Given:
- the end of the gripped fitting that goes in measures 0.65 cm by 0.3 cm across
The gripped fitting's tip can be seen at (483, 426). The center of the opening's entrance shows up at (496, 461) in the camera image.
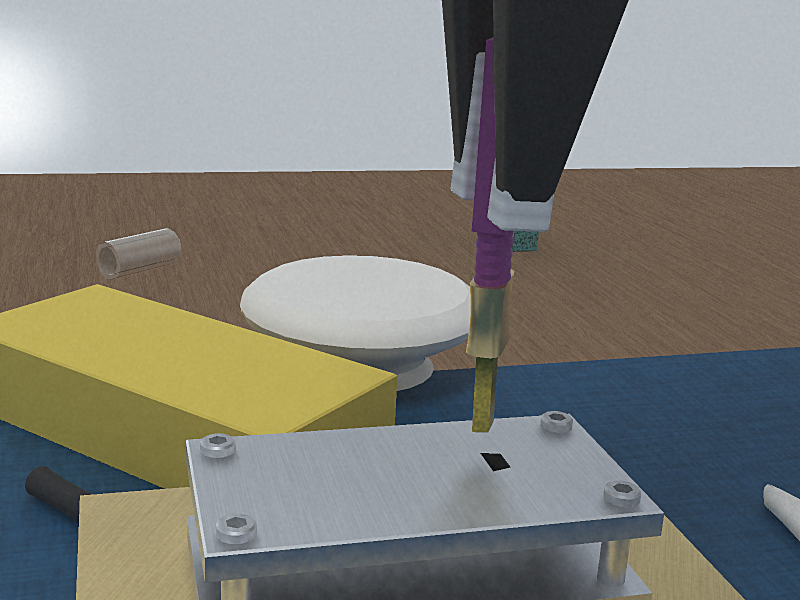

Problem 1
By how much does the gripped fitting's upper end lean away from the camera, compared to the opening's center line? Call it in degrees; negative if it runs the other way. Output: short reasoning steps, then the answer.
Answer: If it were straight, the gripped fitting would be seen about 65° from end-on
It's seen about 64° from end-on
Its upper end leans 65 - 64 = 1° towards the camera, so its lower end points away from the camera
Answer: -1

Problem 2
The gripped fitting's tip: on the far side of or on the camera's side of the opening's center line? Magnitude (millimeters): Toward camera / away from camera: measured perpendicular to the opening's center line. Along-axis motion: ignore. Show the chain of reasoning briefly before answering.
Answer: Lower end at (483, 426), opening at (496, 461)
Gap along the axis ≈ 5.5 mm
Pushed straight in, it lands at (481, 452)
Its miss has a component of 7.1 px away from the camera
Scale that way ≈ 2.4 px/mm
Offset = 7.1 / 2.4 = 3.0 mm
Answer: far side, 3.0 mm

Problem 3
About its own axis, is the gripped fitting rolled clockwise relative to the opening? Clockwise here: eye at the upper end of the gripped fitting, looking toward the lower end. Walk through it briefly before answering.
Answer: Across its lower end, its midline runs from (475, 425) to (491, 427)
Matched to the opening, that would run from (475, 427) to (490, 425)
So it's rolled about 31° clockwise
Answer: yes

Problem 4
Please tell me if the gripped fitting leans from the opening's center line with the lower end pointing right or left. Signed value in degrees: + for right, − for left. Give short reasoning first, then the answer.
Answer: Lower end at (483, 426)
30 mm back along its center line: (492, 274)
If it were straight, that would be at (496, 274)
The difference has a component of 3.2 px left
At about 5.6 px/mm, that's 3.2 / 5.6 = 0.6 mm
Its upper end leans asin(0.6 / 30) = 1° that way, so its lower end points right
Answer: +1
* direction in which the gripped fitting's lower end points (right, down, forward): [-0.03, 0.95, 0.33]
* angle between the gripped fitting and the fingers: 4 degrees
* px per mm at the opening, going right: 5.4
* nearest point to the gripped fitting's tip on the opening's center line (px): (498, 434)
